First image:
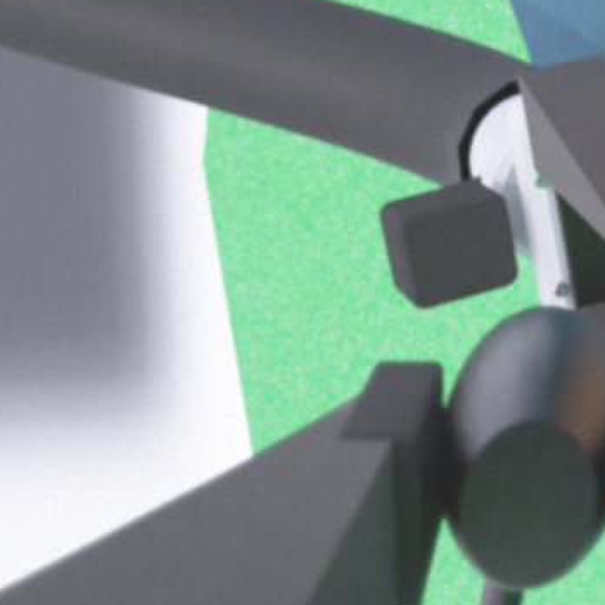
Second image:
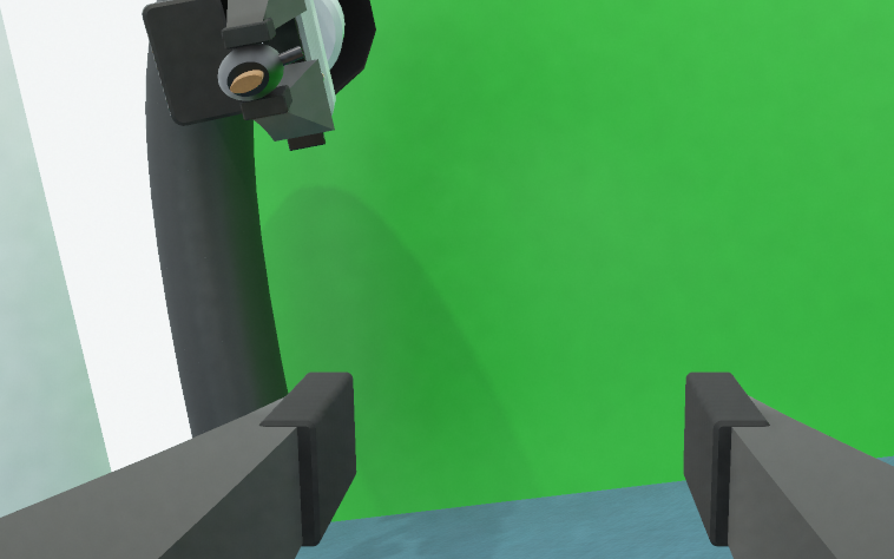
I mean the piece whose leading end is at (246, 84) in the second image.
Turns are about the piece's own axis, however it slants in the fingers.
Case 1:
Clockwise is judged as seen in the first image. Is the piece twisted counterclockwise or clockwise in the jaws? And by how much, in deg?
11 degrees clockwise

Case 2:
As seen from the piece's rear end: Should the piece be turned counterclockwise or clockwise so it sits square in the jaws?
Counterclockwise

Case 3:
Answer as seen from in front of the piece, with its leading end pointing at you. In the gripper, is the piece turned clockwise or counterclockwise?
Counterclockwise

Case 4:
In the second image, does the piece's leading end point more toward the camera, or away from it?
Toward

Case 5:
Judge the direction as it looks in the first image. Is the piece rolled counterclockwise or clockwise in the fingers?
Clockwise
